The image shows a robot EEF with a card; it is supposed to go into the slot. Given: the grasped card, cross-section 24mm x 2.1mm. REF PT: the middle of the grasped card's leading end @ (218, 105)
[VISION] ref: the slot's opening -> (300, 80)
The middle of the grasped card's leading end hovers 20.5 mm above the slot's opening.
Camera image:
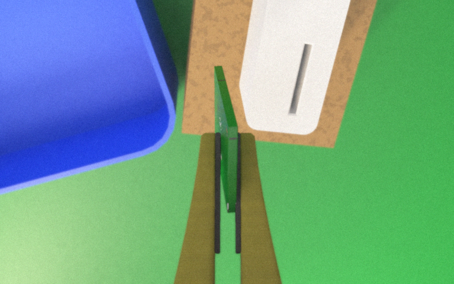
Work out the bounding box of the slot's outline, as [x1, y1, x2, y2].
[289, 44, 312, 114]
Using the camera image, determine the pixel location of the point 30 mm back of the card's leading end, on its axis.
(231, 167)
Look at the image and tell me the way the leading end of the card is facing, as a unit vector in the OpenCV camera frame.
[-0.12, -0.55, 0.83]
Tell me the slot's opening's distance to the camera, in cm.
15.3 cm
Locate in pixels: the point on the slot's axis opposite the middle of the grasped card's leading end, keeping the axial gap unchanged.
(314, 107)
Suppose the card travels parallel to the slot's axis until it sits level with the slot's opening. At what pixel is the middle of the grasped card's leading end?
(215, 78)
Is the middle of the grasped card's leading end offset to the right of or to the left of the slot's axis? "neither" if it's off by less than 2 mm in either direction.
left
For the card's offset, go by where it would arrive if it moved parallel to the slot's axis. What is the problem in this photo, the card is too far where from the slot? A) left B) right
A
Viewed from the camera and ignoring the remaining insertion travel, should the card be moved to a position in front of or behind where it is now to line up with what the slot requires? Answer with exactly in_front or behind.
behind
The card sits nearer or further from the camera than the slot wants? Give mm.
Nearer, 10 mm.
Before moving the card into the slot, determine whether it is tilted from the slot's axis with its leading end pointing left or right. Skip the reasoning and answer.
left
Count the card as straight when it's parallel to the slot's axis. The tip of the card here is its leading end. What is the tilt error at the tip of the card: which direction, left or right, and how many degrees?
Left, 2.2°
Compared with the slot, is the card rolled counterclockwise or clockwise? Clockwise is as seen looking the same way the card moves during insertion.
counterclockwise
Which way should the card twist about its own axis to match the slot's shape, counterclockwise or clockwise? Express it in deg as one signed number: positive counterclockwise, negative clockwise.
-8.0
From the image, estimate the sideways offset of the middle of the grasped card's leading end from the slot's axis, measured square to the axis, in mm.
28 mm
